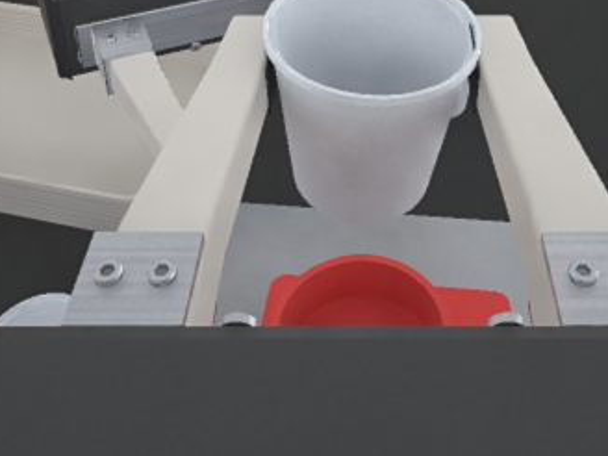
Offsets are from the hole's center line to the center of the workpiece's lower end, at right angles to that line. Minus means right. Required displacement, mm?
1 mm
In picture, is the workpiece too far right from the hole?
Yes
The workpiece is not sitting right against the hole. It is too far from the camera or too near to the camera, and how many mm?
Too far from the camera, by 8 mm.
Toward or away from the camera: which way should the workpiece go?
Toward the camera
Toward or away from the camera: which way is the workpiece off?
Away from the camera
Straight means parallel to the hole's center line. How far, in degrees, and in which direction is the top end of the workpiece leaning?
4° to the right
